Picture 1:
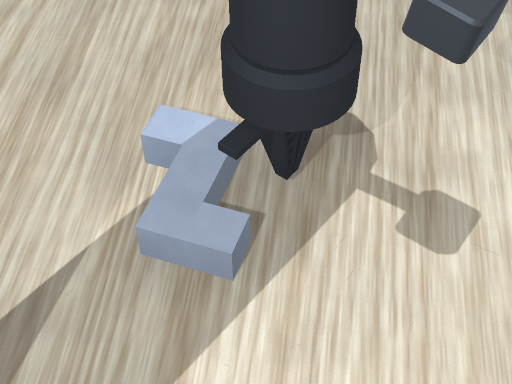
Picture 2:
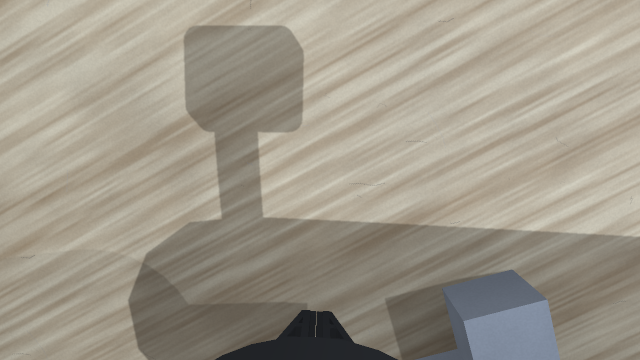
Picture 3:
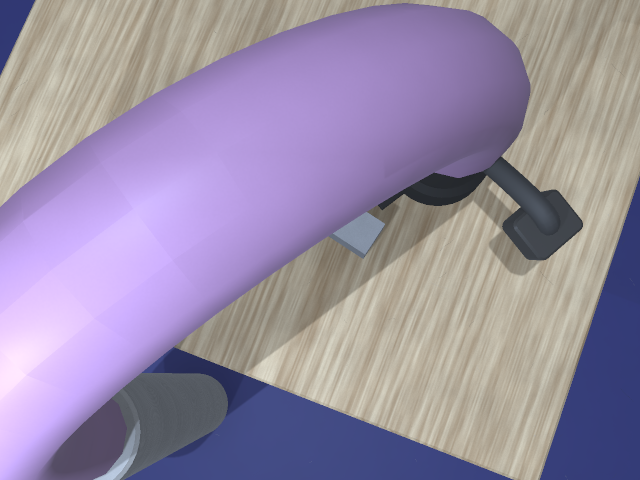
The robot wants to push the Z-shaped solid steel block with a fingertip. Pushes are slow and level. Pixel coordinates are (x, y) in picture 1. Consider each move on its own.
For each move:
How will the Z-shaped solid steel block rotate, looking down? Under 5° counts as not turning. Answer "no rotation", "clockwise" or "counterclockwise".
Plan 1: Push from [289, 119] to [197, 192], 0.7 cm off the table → counterclockwise
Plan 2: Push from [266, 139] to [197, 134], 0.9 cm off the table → counterclockwise
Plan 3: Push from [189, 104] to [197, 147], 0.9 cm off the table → no rotation
